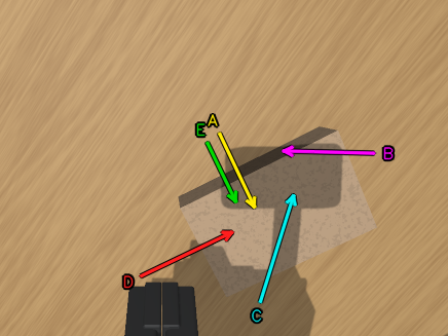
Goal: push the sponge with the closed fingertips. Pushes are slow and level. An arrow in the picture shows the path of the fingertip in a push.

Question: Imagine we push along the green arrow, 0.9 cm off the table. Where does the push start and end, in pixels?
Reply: From [207, 142] to [235, 201]

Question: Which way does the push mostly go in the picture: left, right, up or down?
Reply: down

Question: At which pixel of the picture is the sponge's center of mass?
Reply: [273, 211]

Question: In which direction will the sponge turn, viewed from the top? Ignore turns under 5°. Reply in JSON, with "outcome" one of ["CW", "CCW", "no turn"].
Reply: {"outcome": "CCW"}
